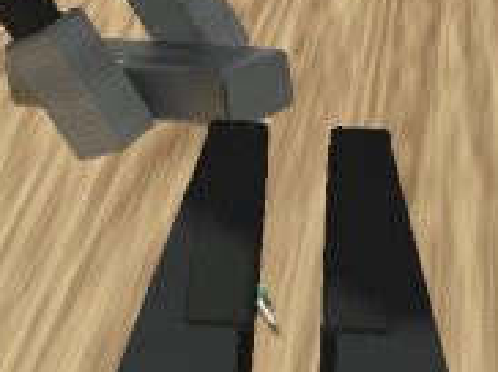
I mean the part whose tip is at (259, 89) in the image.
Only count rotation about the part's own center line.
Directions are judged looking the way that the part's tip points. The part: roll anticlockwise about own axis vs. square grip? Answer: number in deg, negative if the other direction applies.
17
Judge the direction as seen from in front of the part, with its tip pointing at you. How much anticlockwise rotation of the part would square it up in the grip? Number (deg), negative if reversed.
17
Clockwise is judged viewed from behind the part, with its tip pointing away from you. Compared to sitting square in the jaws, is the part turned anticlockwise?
yes
